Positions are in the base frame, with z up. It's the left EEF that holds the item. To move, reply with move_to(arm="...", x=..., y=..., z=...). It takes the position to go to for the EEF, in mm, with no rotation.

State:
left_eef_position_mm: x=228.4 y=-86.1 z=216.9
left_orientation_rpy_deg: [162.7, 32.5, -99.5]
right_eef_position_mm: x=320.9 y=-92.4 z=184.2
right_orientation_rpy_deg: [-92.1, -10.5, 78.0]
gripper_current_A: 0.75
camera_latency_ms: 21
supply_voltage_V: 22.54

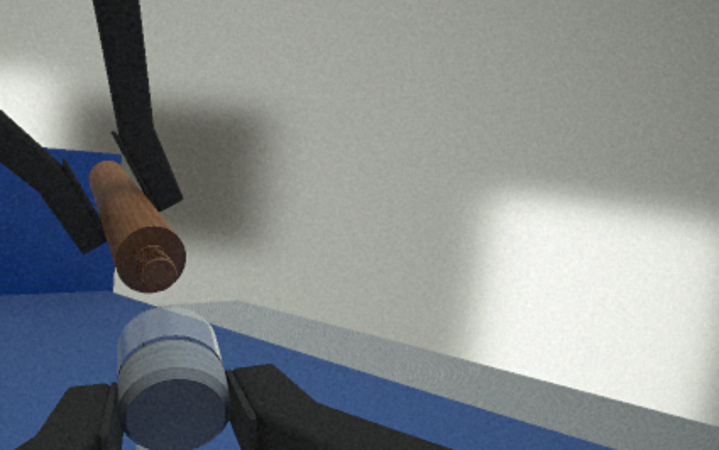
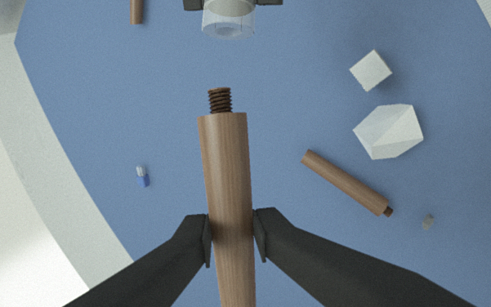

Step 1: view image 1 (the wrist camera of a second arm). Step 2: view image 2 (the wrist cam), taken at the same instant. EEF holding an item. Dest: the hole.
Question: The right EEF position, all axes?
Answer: x=320.9 y=-92.4 z=184.2
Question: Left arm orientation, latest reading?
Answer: [162.7, 32.5, -99.5]
